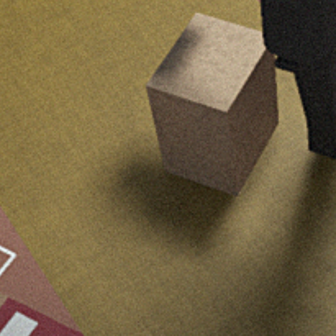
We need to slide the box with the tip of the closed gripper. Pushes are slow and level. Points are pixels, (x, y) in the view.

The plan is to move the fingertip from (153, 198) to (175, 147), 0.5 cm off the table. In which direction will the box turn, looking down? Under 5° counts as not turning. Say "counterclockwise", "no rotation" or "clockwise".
clockwise
